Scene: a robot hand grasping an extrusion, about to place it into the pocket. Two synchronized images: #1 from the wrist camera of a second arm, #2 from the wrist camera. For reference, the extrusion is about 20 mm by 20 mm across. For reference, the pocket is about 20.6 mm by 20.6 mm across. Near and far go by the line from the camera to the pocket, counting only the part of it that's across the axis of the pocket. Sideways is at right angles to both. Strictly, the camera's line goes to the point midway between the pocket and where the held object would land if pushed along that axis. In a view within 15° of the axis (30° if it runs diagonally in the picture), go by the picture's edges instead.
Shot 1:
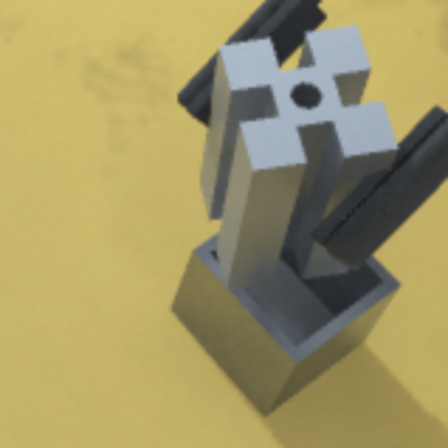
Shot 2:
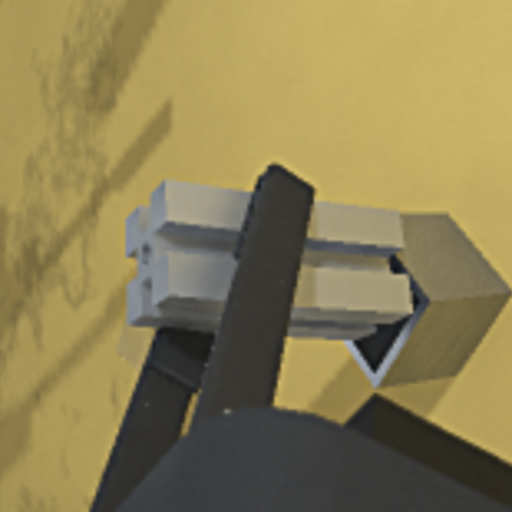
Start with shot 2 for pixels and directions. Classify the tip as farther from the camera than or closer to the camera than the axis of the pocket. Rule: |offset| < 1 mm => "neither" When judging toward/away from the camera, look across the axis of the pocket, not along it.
closer
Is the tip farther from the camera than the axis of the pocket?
no
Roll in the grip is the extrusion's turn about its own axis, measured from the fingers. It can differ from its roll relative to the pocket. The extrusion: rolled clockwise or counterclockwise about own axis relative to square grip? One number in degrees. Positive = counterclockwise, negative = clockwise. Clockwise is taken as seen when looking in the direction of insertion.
-26
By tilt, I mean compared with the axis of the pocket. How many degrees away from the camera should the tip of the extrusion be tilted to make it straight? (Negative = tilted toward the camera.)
7°
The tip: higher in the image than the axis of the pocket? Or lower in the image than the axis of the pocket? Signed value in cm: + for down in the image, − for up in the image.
-0.47
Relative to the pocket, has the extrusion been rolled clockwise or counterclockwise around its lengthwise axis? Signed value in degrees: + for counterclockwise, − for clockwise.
-29
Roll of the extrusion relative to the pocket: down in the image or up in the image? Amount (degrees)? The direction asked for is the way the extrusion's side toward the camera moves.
down, 29°
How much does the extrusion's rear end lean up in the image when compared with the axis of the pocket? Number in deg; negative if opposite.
7
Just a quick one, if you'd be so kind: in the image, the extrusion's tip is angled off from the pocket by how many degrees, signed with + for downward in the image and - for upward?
+7°
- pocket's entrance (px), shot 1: [296, 267]
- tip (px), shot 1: [271, 226]
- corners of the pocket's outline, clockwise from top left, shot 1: [209, 252], [296, 192], [384, 281], [296, 347]
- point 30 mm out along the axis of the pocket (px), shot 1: [344, 173]
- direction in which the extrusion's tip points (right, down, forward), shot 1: [0.10, 0.53, 0.84]
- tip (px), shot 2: [377, 277]
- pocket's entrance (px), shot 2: [370, 301]
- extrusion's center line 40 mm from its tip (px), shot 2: [180, 258]
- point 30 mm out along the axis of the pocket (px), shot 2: [239, 310]
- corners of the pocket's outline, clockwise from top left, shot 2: [365, 228], [420, 301], [374, 374], [325, 301]
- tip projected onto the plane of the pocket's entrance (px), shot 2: [387, 276]
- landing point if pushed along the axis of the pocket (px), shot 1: [267, 233]
